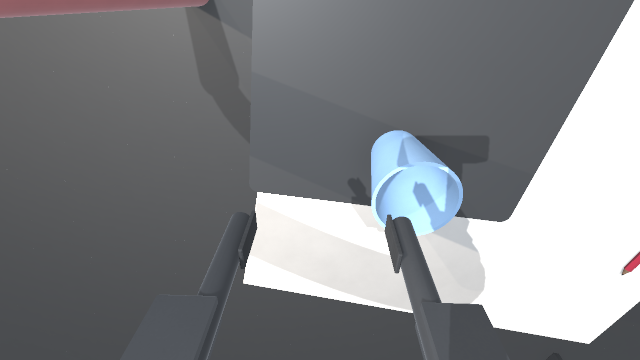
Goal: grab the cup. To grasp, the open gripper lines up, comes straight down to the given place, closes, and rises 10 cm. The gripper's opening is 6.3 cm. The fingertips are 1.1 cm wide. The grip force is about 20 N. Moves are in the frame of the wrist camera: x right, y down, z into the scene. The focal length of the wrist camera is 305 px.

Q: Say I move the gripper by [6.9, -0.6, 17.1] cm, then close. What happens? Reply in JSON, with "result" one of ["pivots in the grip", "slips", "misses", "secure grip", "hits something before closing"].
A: {"result": "secure grip"}

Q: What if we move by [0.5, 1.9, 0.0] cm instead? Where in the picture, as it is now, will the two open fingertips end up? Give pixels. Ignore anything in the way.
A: [267, 257] and [396, 261]

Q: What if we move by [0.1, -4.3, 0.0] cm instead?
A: [259, 132] and [388, 135]
